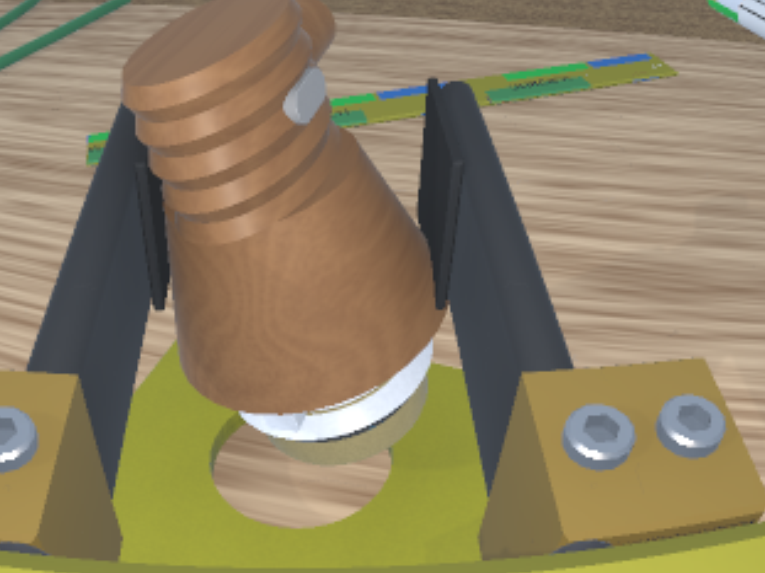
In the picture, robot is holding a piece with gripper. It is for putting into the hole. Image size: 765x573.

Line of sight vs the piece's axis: 46°
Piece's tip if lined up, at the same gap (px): [296, 406]

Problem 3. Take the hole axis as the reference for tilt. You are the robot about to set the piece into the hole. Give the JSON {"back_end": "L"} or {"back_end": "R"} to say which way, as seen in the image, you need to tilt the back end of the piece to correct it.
{"back_end": "R"}
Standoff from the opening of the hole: 12.2 mm
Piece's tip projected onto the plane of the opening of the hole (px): [347, 451]
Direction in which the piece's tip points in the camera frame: [0.29, 0.87, 0.40]
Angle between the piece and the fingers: 94°
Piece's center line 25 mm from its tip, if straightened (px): [341, 282]
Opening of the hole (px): [300, 454]
